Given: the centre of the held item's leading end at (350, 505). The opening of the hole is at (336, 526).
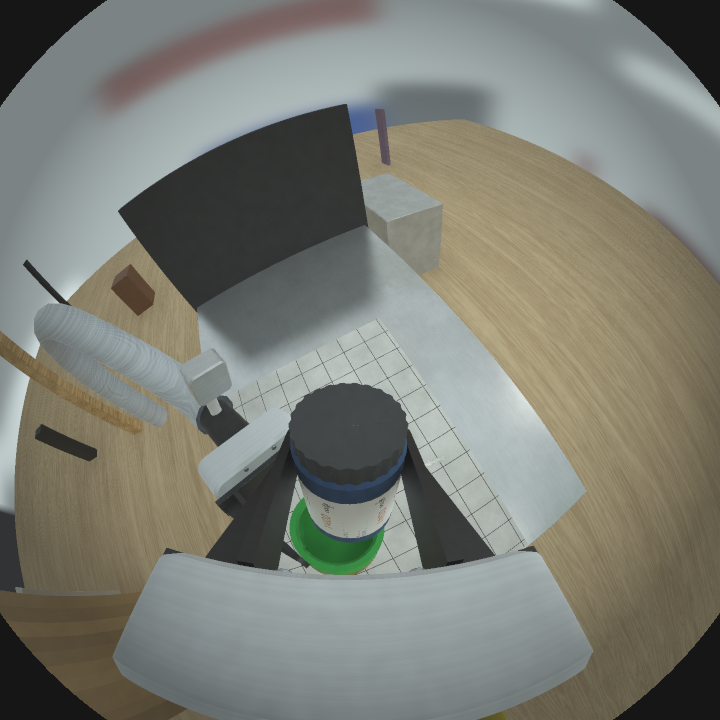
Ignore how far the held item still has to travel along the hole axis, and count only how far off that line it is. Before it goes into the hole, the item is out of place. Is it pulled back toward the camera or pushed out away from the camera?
Pushed out
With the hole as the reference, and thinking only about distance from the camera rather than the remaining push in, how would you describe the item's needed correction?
Closer to the camera
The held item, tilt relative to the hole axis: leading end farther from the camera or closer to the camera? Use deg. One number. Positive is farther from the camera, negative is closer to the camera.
-5
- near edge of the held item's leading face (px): (353, 540)
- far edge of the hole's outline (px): (334, 492)
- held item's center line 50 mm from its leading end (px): (349, 466)
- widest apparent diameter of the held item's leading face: 76 px
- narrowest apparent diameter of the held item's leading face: 65 px
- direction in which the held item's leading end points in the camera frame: [-0.02, 0.83, 0.56]
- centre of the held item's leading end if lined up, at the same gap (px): (334, 514)
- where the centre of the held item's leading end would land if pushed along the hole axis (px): (350, 518)
